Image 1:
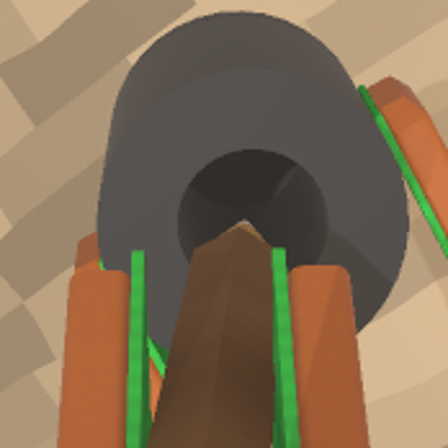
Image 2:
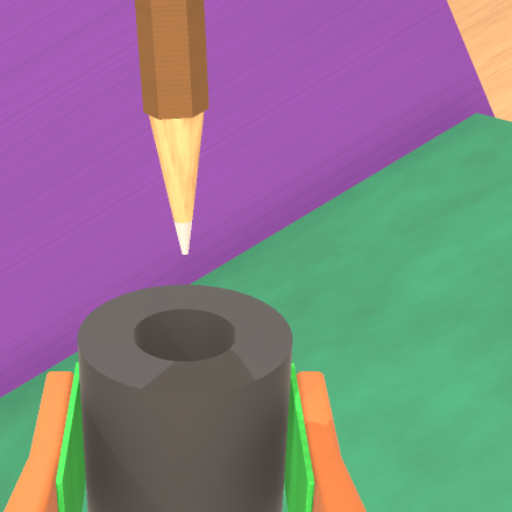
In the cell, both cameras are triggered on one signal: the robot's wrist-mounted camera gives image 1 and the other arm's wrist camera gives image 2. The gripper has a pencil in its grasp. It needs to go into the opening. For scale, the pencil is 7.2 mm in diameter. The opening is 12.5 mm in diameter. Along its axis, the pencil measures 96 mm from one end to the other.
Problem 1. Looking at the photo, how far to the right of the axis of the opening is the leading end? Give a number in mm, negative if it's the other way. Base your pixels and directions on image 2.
0.0
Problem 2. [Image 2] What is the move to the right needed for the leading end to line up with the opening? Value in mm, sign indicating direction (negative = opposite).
0.0
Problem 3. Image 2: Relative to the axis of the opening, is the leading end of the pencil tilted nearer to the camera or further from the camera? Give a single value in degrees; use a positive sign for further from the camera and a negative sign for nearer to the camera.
-1.5
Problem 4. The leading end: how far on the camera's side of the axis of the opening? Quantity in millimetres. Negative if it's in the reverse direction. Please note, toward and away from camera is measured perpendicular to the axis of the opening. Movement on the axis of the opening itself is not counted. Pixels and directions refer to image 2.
-2.2
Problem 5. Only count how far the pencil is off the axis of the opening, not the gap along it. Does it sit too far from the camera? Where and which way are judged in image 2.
Yes.
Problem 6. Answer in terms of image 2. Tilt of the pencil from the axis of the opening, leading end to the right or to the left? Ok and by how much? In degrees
Right, 3.3 degrees
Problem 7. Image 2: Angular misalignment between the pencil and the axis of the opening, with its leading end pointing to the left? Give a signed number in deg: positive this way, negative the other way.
-3.3
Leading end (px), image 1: (244, 225)
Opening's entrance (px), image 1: (252, 223)
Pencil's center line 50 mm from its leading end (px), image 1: (217, 411)
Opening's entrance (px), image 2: (184, 334)
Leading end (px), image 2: (185, 253)
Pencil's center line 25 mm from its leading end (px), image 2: (171, 38)
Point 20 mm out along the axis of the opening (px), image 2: (184, 177)
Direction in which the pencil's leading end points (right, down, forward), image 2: [0.07, 0.88, 0.46]
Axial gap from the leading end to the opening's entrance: 9.7 mm
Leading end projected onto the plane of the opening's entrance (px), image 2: (185, 325)
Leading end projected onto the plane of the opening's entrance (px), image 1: (240, 200)
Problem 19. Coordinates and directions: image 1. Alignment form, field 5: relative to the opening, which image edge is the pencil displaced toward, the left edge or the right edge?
Left edge
